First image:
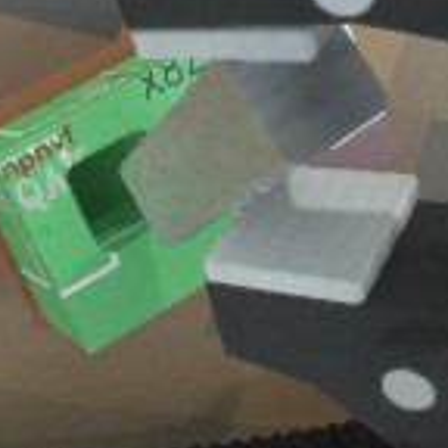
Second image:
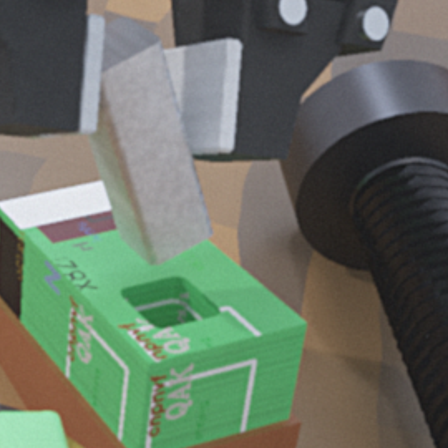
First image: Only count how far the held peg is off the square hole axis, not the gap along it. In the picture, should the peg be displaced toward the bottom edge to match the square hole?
Yes

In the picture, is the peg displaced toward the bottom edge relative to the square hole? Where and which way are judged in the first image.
No

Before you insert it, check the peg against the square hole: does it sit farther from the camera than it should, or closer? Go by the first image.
Farther

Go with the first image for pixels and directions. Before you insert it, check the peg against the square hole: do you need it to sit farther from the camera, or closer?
Closer

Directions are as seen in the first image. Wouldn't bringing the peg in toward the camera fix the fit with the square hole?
Yes

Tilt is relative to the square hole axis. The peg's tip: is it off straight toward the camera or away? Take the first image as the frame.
Away, by 11°.

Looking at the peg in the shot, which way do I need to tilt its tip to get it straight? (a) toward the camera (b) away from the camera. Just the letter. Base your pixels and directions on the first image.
a

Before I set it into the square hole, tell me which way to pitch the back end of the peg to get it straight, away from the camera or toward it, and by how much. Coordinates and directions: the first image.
Away from the camera by 11°

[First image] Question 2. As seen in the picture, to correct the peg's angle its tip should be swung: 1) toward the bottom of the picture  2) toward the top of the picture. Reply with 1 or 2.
2

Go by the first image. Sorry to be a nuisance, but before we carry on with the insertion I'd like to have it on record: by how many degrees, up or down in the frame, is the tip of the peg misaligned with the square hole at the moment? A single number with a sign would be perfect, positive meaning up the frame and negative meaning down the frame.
-17°
